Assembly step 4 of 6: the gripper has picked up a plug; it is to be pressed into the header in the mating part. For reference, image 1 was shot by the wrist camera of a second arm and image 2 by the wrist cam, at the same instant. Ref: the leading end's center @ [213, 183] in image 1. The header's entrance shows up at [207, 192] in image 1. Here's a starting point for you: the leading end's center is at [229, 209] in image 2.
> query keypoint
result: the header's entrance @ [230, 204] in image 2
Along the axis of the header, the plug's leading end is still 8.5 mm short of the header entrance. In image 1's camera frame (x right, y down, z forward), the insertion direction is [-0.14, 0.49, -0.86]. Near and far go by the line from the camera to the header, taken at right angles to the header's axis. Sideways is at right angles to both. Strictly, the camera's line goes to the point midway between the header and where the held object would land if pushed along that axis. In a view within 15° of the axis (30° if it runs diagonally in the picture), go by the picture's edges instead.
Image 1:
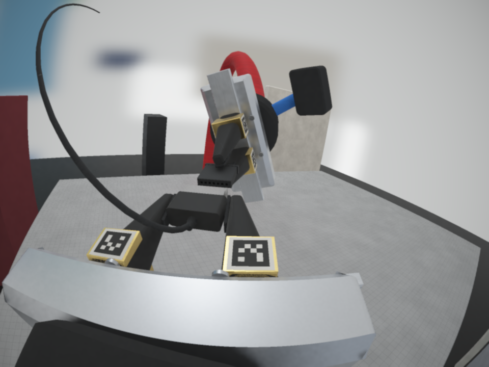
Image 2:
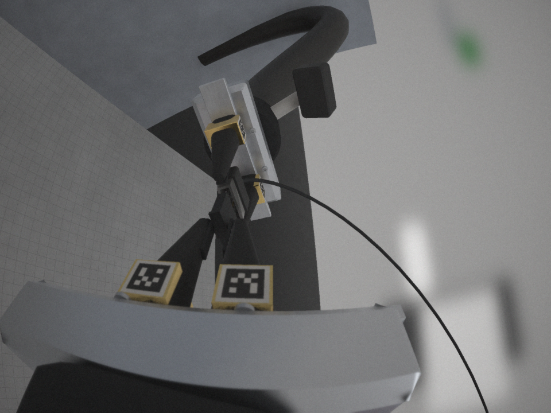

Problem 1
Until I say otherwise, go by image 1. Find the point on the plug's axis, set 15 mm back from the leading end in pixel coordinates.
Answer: [219, 171]

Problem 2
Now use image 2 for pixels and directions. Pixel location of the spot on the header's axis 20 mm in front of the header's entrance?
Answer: [224, 224]

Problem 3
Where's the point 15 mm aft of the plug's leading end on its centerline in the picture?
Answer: [224, 225]

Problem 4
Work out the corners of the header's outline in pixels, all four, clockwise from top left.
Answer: [219, 189], [228, 187], [240, 218], [232, 220]

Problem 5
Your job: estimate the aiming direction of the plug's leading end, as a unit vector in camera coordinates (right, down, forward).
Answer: [-0.01, -0.50, 0.87]

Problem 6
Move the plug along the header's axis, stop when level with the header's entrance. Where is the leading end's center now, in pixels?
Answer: [231, 201]

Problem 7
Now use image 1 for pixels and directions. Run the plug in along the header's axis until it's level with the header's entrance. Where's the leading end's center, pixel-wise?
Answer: [209, 191]

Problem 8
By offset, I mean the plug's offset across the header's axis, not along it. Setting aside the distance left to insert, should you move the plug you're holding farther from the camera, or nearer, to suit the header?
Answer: Farther

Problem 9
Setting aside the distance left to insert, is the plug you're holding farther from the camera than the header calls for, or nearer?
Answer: Nearer

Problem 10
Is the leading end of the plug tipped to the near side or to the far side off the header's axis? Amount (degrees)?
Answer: 0°

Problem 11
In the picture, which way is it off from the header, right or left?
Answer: right

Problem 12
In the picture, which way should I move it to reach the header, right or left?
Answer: left

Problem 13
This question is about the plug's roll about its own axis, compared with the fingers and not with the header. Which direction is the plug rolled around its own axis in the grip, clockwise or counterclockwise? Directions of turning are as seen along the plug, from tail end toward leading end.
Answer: Counterclockwise

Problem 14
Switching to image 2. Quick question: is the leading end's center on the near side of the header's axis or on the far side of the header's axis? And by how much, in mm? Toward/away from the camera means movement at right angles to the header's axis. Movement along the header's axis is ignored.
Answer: 2.2 mm to the near side

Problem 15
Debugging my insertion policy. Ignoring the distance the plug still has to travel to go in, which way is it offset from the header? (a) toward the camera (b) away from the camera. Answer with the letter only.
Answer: a
